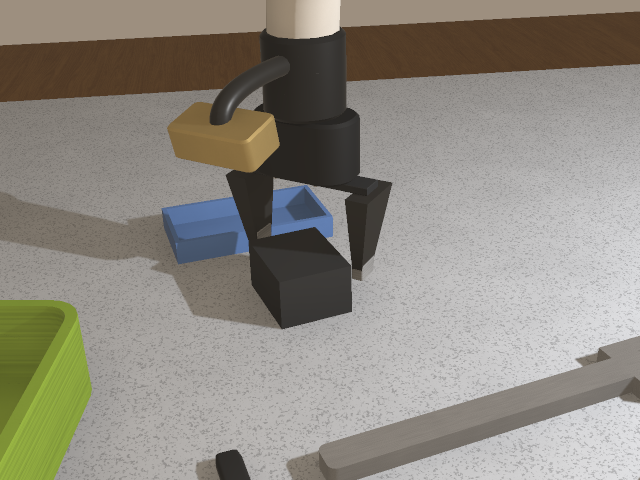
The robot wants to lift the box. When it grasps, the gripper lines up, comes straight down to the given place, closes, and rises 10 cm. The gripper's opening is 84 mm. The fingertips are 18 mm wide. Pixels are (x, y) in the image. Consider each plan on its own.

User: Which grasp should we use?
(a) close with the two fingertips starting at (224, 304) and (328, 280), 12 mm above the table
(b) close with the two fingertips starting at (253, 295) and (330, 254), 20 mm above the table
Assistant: (b)
